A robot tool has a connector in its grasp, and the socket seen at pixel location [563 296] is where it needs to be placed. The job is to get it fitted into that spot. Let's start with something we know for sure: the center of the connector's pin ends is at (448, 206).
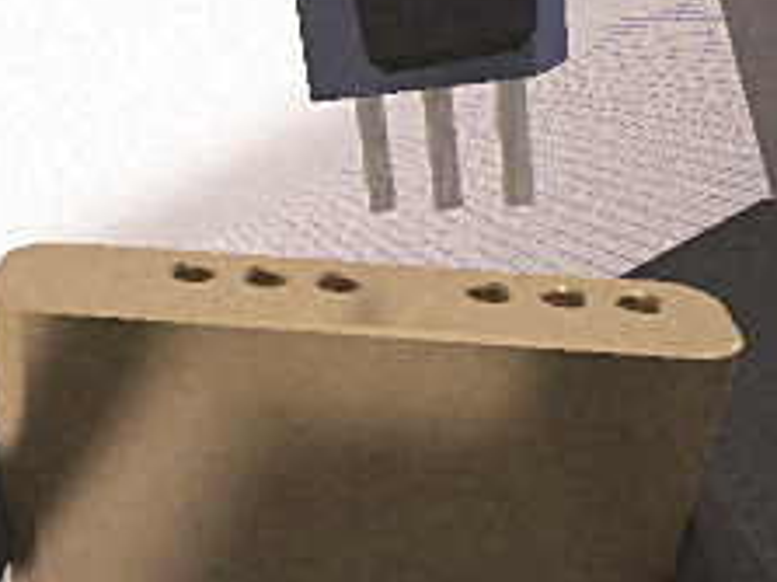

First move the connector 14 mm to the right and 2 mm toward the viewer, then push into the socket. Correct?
Not yet. Tilt the connector's rear end 14 degrees to the right and 6 degrees toward the viewer, pivoting on its leading end. Turn it 28 degrees anticlockwise, as seen from its rear end. Then make that move, and push it straight in.
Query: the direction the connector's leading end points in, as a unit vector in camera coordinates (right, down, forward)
[0.18, 0.90, 0.40]
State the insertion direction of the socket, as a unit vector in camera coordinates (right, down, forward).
[-0.03, 0.83, 0.56]
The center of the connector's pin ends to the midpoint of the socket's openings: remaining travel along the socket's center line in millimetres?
8 mm
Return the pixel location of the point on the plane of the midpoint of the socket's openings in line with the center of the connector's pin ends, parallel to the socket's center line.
(438, 272)
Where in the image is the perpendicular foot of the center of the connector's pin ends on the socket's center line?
(577, 229)
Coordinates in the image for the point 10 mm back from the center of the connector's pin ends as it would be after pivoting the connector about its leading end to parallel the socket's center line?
(461, 113)
